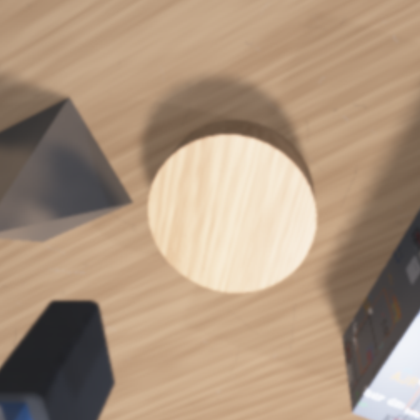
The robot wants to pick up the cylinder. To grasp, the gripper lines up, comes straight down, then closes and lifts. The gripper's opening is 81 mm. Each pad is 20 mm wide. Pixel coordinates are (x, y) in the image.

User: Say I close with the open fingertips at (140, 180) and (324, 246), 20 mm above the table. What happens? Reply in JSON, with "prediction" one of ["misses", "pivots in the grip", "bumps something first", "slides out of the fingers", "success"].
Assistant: {"prediction": "success"}
